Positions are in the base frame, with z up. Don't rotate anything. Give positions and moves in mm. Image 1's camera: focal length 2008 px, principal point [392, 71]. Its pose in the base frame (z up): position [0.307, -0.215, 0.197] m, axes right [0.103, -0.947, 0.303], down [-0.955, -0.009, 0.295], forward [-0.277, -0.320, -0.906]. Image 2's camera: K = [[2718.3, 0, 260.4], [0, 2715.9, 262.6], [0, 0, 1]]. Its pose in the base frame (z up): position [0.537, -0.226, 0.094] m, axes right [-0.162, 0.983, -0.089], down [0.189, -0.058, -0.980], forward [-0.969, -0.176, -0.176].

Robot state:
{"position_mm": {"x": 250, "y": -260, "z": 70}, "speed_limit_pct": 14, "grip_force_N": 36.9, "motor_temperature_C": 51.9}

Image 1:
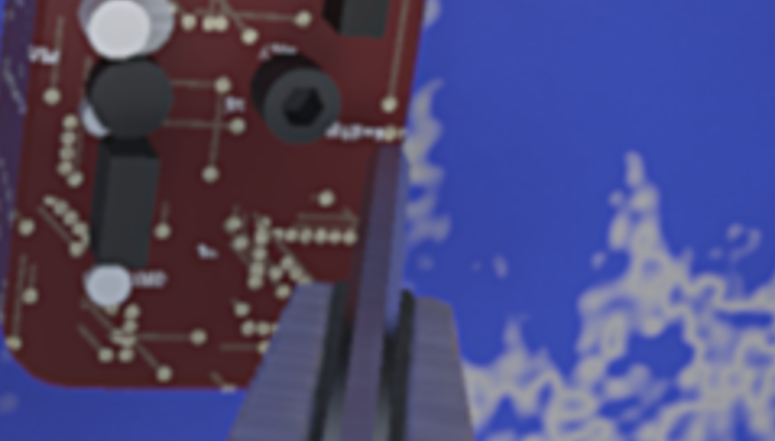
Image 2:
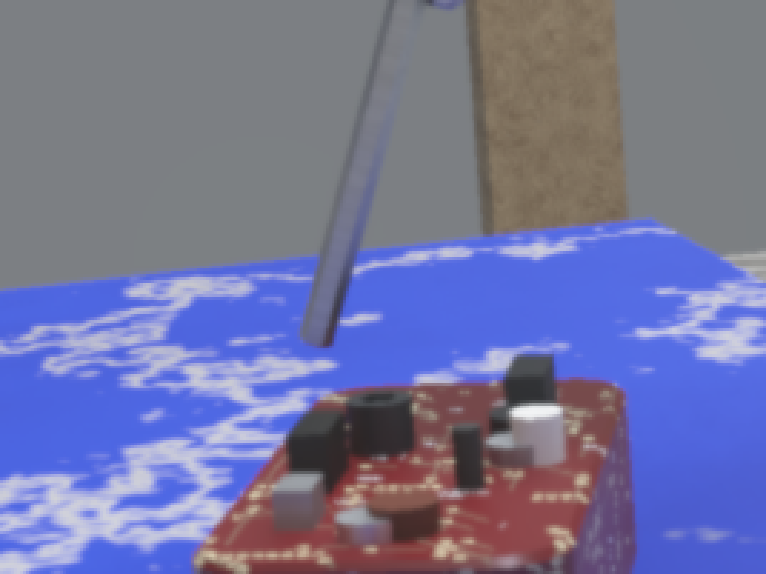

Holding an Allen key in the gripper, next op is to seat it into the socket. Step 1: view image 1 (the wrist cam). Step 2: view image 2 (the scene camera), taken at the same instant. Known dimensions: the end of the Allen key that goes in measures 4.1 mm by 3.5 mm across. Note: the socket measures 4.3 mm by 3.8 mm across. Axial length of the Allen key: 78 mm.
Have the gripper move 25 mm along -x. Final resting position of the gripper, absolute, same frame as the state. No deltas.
{"x": 225, "y": -260, "z": 70}

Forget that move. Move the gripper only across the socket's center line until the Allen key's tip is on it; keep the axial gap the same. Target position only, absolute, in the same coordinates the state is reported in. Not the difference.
{"x": 253, "y": -253, "z": 70}
